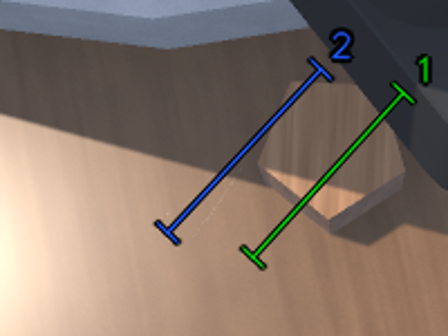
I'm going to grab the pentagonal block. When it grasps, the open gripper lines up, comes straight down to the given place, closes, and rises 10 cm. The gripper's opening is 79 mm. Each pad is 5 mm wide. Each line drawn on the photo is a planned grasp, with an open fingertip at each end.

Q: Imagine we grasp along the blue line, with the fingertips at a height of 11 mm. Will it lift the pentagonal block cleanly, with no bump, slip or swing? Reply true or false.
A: false
